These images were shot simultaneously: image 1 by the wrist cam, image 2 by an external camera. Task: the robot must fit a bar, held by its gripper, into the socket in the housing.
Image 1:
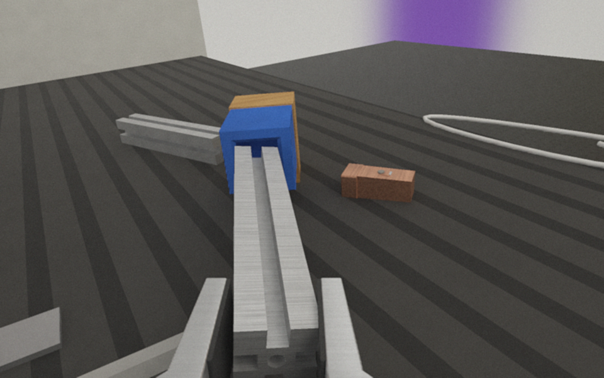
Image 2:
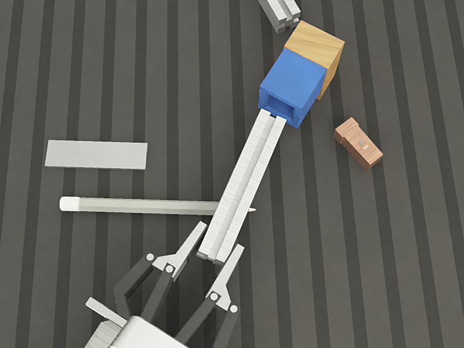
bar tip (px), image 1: [255, 166]
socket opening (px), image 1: [258, 161]
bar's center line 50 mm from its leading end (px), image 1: [261, 220]
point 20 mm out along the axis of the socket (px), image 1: [254, 178]
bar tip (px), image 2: [271, 119]
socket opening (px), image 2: [279, 108]
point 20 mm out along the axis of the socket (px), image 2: [265, 128]
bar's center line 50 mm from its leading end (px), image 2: [245, 177]
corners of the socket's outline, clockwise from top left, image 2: [267, 95], [292, 108], [290, 120], [266, 107]
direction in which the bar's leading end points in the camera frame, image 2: [0.38, -0.87, 0.32]
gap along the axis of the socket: 12.5 mm
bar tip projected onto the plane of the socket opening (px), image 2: [279, 106]
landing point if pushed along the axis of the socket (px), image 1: [257, 156]
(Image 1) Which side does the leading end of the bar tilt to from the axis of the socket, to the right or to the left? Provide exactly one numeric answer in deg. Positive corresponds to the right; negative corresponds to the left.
-8
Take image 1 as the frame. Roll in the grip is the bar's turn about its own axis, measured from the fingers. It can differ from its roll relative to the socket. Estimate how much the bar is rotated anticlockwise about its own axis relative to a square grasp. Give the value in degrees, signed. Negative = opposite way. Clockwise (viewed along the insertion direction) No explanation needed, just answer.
-5
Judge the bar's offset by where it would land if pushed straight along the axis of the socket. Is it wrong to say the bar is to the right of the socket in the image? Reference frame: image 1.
Yes
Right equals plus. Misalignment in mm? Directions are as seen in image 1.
-1.0 mm
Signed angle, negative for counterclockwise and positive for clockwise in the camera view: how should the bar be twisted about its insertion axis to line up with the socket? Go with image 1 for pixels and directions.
-9°
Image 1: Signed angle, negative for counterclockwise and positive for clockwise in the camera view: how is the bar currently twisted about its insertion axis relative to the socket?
9°
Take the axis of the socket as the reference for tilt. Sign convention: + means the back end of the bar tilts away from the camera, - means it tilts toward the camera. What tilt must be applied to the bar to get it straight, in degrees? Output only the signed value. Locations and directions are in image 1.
+2
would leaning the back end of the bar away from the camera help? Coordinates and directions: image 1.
yes
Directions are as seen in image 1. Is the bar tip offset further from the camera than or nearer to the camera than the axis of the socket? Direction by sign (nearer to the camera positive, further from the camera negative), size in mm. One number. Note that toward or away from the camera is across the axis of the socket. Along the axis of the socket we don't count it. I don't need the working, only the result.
+2.9
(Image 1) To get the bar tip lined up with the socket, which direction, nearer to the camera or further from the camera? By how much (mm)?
further, 2.9 mm
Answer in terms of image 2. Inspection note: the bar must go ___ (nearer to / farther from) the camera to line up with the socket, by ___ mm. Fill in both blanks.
Farther from, 3.1 mm
